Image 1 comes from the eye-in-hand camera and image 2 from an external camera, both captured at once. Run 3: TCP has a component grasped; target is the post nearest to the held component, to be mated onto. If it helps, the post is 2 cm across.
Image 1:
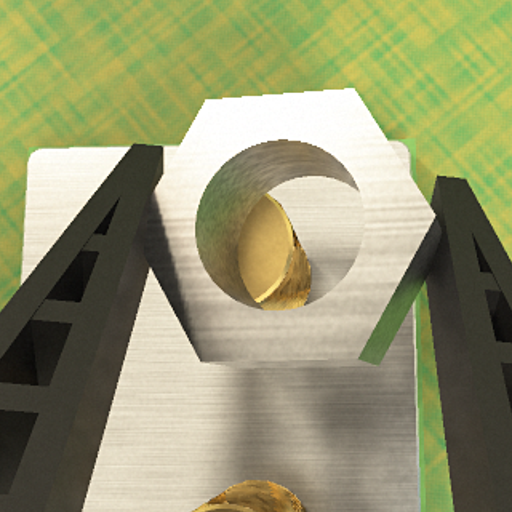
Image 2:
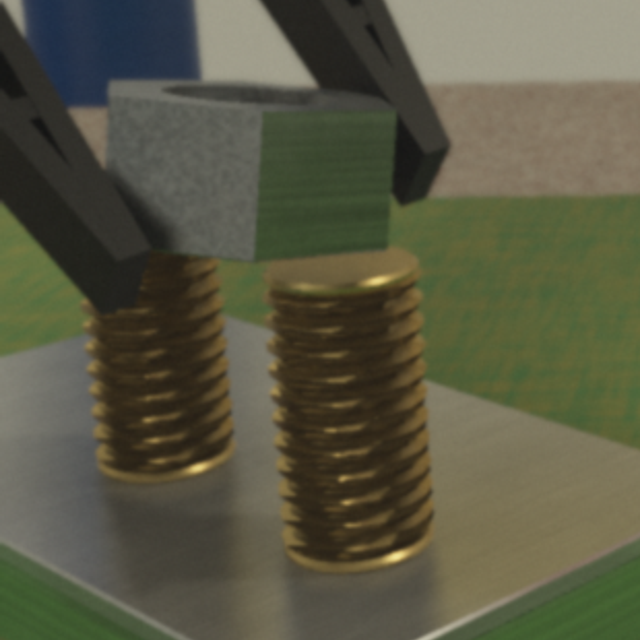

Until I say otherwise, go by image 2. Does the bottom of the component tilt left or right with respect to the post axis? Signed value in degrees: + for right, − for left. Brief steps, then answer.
Bottom at [242, 234]
10 mm back along its center line: [247, 152]
If it were straight, that would be at [236, 153]
The difference has a component of 11.2 px right
At about 8.67 px/mm, that's 11.2 / 8.67 = 1.3 mm
Its top leans asin(1.3 / 10) = 7° that way, so its bottom points left
Answer: -7

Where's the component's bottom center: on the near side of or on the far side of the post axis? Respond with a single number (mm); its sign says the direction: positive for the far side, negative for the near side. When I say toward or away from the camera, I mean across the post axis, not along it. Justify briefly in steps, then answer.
Image 2: bottom at [242, 234], post at [340, 263]
Image 1: bottom at [309, 249], post at [226, 244]
Let g be the gap along the axis, d the offset away from image 2's camera, and s the offset to the right in image 2
s ≈ -11.4 mm
In image 2 it looks 4.5 mm out along the axis: 0.96 g + 0.27 d + 0.01 s = 4.5
In image 1 it looks 7.9 mm across the axis (right is positive): -0.97 d - 0.24 s = 7.9
Solving: g = 6.3 mm, d = -5.3 mm
Answer: -5.3

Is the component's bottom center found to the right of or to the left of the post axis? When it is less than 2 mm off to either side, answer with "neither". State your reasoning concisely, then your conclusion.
Bottom at [242, 234], post at [340, 263]
Gap along the axis ≈ 6.2 mm
Pushed straight on, it lands at [246, 284]
Its miss has a component of 95.5 px left
Scale that way ≈ 8.36 px/mm
Offset = 95.5 / 8.36 = 11.4 mm
Answer: left

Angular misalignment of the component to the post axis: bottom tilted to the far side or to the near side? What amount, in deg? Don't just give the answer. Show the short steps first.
Bottom at [242, 234]
10 mm back along its center line: [247, 152]
If it were straight, that would be at [236, 153]
The difference has a component of 1.3 px to the far side
At about 1.7 px/mm, that's 1.3 / 1.7 = 0.8 mm
Its top leans asin(0.8 / 10) = 5° that way, so its bottom points to the near side
Answer: 5 degrees to the near side
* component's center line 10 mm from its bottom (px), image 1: [292, 234]
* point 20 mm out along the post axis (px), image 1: [200, 215]
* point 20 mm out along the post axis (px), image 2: [330, 107]
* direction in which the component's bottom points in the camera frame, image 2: [-0.08, 0.99, 0.09]
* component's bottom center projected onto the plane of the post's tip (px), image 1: [312, 256]
